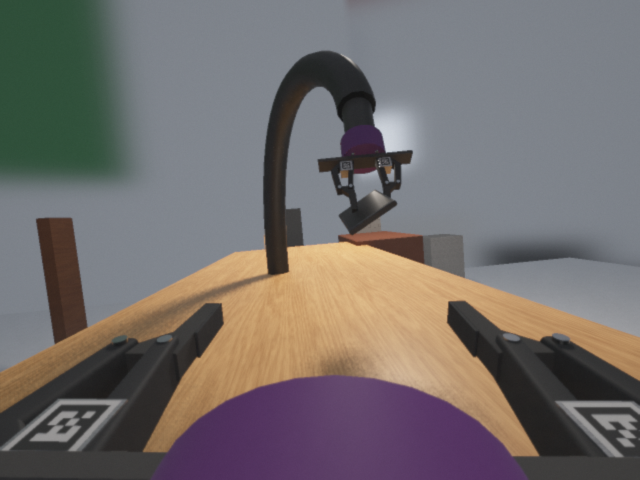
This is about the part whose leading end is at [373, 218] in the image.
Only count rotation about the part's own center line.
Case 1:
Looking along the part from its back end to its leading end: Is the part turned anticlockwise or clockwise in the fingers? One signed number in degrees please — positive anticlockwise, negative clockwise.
-29
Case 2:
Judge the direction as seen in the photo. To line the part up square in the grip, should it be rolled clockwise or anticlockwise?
clockwise
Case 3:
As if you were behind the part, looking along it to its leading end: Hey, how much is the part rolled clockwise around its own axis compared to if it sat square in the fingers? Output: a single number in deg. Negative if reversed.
+29
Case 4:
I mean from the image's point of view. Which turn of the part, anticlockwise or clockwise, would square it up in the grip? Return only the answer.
clockwise
